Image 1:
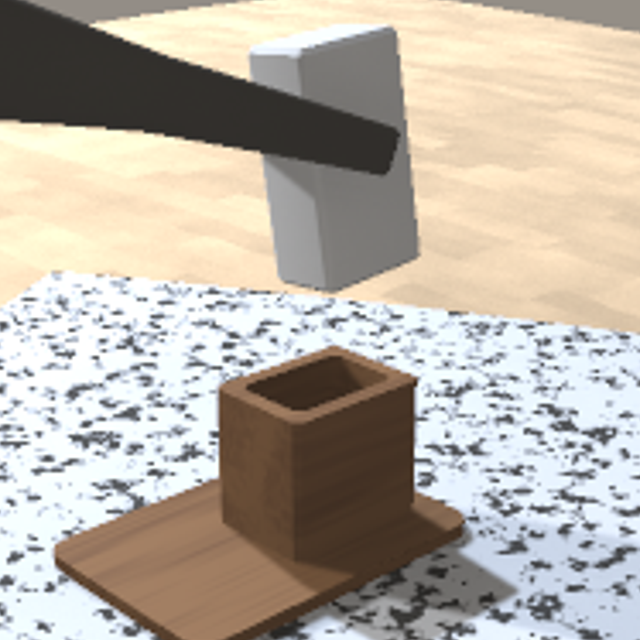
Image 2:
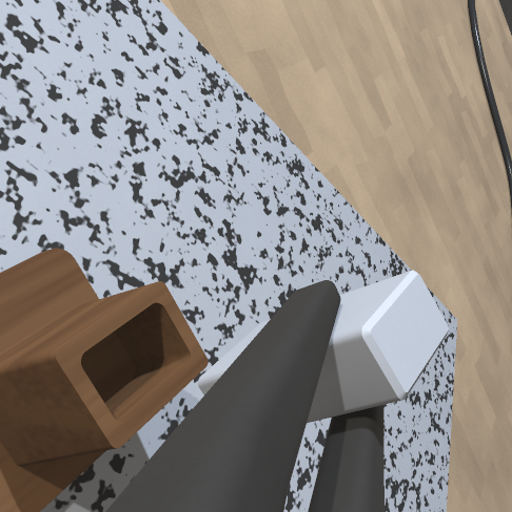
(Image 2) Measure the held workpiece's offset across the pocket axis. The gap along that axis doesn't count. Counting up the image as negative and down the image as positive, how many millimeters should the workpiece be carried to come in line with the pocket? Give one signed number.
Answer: -8.7 mm
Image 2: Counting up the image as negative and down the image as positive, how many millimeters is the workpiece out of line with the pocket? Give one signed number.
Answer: +8.7 mm
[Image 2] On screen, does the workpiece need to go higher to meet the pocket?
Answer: Yes
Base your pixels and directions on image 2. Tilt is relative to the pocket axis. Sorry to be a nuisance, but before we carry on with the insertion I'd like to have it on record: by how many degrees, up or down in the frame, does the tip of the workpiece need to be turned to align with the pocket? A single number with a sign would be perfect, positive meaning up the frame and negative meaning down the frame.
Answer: +3°
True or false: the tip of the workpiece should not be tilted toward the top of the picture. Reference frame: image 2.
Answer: False
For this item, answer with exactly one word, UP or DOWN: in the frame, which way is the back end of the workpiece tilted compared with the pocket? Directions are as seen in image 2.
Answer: UP
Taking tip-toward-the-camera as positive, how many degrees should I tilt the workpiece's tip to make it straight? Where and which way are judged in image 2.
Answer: 7 degrees
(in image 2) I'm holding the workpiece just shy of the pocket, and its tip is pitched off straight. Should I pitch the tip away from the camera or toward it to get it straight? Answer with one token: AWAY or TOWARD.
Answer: TOWARD
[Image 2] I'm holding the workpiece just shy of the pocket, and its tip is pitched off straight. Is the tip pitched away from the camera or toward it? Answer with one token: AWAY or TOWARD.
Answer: AWAY
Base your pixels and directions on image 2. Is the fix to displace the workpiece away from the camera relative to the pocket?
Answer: No
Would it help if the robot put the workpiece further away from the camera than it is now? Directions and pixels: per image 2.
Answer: No
